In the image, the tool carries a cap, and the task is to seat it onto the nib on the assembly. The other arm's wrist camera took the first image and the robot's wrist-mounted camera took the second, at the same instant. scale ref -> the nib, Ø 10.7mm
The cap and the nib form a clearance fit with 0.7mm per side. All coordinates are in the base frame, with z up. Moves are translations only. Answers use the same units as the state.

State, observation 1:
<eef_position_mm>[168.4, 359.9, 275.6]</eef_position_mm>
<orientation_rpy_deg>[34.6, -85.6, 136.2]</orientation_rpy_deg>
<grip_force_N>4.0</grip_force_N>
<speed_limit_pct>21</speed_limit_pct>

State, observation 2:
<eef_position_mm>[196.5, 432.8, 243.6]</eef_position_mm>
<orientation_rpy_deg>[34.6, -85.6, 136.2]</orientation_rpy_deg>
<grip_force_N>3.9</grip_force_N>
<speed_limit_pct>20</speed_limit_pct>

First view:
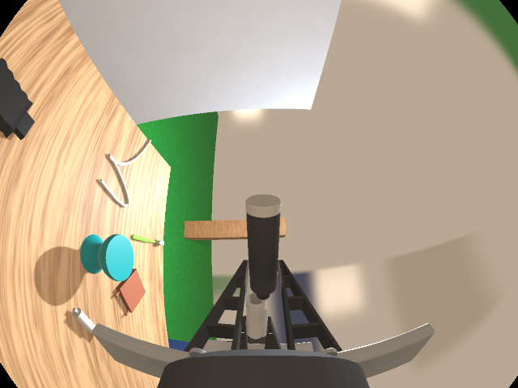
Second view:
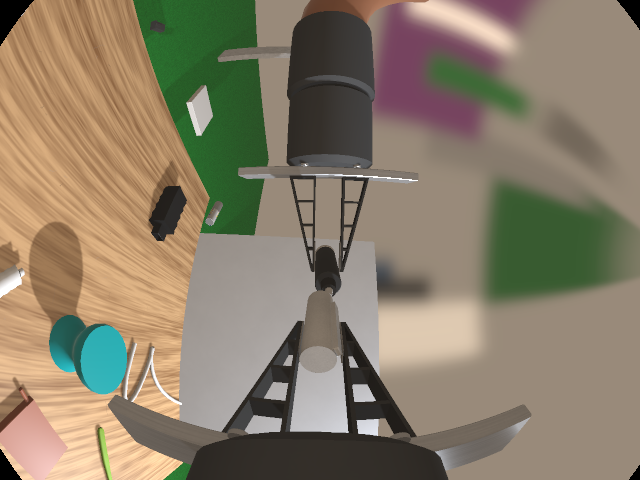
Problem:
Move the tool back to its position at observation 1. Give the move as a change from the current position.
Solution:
[-28.1, -72.9, 32.0]
